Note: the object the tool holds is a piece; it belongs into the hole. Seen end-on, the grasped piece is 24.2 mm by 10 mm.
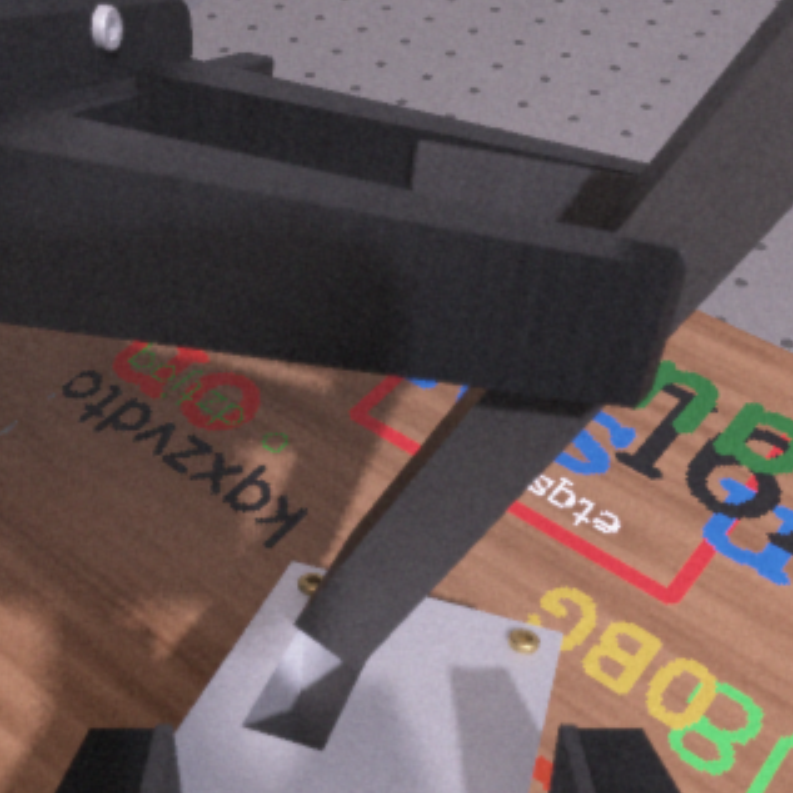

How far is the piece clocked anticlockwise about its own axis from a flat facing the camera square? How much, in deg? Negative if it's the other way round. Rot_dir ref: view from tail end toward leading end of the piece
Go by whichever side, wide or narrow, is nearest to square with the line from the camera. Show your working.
Across its leading end, its midline runs from x=324, y=574 to x=383, y=617
Square to the camera, that would run from x=326, y=572 to x=381, y=620
So it's rolled about 7° anticlockwise
Final answer: 7

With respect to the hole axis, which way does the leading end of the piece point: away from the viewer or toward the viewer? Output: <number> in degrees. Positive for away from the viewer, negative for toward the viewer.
7

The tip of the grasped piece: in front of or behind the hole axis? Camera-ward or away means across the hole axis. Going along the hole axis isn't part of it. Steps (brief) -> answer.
Leading end at x=353, y=596, hole at x=314, y=678
Gap along the axis ≈ 12.7 mm
Pushed straight in, it lands at x=345, y=667
Its miss has a component of 14.8 px away from the viewer
Scale that way ≈ 4.63 px/mm
Offset = 14.8 / 4.63 = 3.2 mm
Final answer: behind

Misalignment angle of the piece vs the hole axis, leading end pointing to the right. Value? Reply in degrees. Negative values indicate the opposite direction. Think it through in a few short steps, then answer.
Leading end at x=353, y=596
50 mm back along its center line: x=599, y=312
If it were straight, that would be at x=401, y=222
The difference has a component of 204.9 px to the right
At about 9.41 px/mm, that's 204.9 / 9.41 = 21.8 mm
Its tail end leans asin(21.8 / 50) = 26° that way, so its leading end points to the left
Final answer: -26
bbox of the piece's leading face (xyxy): [292, 531, 406, 671]
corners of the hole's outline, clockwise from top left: x=306, y=616, x=378, y=636, x=322, y=751, x=240, y=726
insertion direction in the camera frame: [-0.10, 0.82, 0.56]
